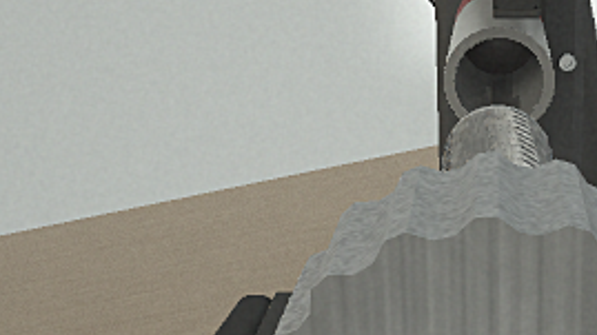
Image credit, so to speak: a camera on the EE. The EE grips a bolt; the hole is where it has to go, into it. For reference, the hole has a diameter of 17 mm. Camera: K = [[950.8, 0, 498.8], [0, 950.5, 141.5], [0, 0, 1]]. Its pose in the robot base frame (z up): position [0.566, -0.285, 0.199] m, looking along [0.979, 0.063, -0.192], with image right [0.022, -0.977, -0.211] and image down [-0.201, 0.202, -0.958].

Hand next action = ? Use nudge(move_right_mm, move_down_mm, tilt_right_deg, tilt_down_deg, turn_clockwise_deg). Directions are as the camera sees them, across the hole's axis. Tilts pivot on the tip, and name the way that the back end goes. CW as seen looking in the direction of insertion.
nudge(0.4, 0.0, 0, 0, 0)

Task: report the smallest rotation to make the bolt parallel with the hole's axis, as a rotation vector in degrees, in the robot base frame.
[0, 0, 0]

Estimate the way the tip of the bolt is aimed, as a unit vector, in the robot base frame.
[0.99, 0.00, 0.11]
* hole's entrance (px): [499, 81]
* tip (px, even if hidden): [497, 154]
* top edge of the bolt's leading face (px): [497, 107]
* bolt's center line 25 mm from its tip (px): [497, 220]
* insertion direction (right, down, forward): [0.00, -0.31, 0.95]
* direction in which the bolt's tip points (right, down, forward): [0.00, -0.31, 0.95]

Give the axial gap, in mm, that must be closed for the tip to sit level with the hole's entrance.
Unclear from nearly end-on: probably 28 to 47 mm. A look from the side would settle it.
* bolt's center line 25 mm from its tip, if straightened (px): [497, 221]
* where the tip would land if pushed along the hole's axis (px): [497, 81]
